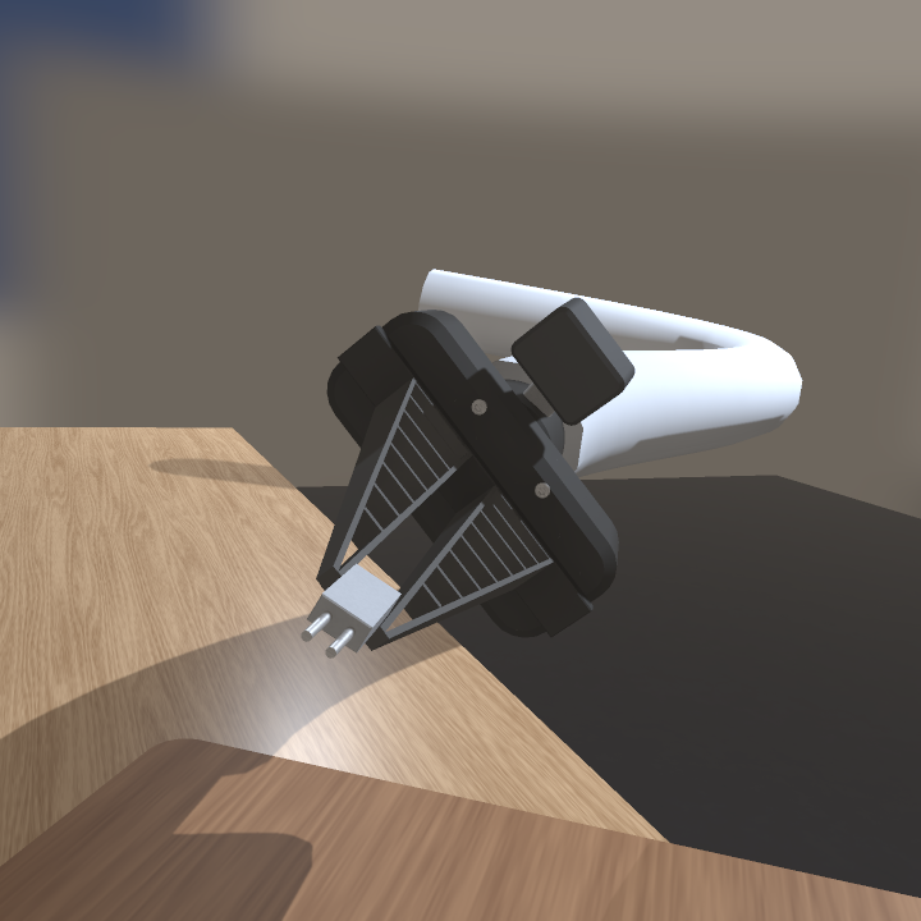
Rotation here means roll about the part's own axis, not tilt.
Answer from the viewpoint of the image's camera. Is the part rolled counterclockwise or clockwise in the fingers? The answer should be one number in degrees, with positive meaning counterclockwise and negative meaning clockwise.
20

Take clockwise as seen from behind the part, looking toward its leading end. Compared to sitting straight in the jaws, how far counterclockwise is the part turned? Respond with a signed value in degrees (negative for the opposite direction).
-20

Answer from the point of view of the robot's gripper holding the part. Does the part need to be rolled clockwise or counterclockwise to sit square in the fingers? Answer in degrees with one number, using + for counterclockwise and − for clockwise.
20

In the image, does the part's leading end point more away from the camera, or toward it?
Toward
